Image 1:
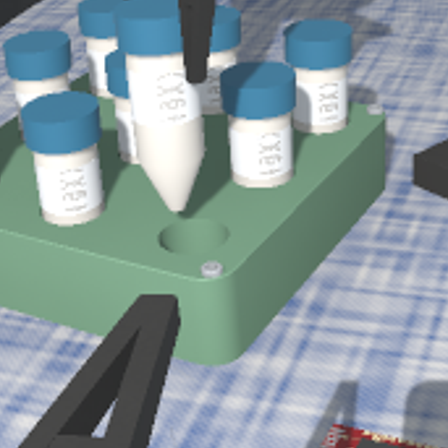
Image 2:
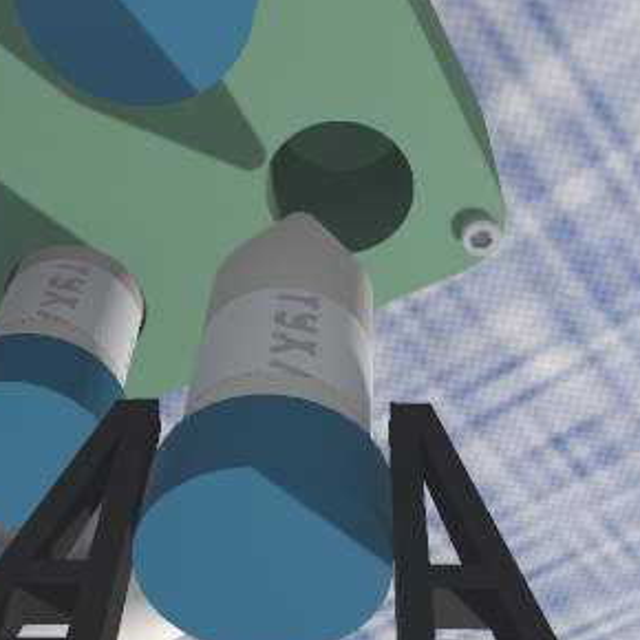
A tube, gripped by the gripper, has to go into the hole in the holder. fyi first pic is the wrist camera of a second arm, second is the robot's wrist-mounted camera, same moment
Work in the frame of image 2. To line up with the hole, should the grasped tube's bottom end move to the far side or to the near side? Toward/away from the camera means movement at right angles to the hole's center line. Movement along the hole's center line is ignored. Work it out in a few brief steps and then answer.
Image 2: tip at x=300, y=228, hole at x=339, y=189
Image 1: tip at x=177, y=207, hole at x=193, y=236
Let g be the gap along the axis, d the offset away from image 2's camera, and s the offset to the right in image 2
s ≈ -5.3 mm
In image 2 it looks 5.6 mm out along the axis: 0.46 g + 0.89 d + 0.03 s = 5.6
In image 1 it looks 9.3 mm out along the axis: 0.87 g - 0.23 d - 0.44 s = 9.3
Solving: g = 8.6 mm, d = 2.1 mm
Answer: Near side

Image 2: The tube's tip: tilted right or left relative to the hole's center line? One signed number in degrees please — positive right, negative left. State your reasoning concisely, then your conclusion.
Tip at x=300, y=228
50 mm back along its center line: x=274, y=459
If it were straight, that would be at x=283, y=456
The difference has a component of 8.6 px left
At about 9.33 px/mm, that's 8.6 / 9.33 = 0.9 mm
Its back end leans asin(0.9 / 50) = 1° that way, so its tip points right
Answer: +1
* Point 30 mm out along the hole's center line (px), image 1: x=185, y=149
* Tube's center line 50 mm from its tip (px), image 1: x=161, y=56
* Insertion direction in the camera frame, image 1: [-0.03, 0.89, 0.46]
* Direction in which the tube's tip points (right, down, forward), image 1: [-0.01, 0.89, 0.45]
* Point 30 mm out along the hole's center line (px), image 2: x=337, y=298
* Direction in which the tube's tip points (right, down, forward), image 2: [0.01, -0.53, 0.85]
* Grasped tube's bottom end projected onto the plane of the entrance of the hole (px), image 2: x=303, y=200
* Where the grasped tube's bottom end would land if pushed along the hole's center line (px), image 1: x=179, y=231
